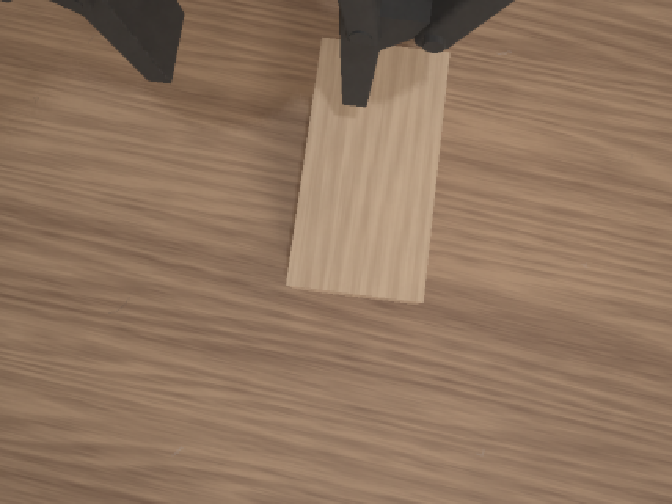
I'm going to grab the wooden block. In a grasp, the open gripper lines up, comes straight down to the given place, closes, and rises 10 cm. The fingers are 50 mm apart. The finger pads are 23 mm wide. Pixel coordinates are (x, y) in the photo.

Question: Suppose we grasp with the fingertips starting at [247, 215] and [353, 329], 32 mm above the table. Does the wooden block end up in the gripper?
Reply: No.
